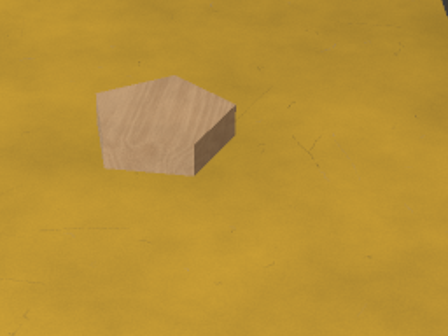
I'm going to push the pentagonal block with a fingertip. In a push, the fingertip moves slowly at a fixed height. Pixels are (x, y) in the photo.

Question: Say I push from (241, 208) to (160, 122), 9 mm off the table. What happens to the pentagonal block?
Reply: It slides along with almost no turn.
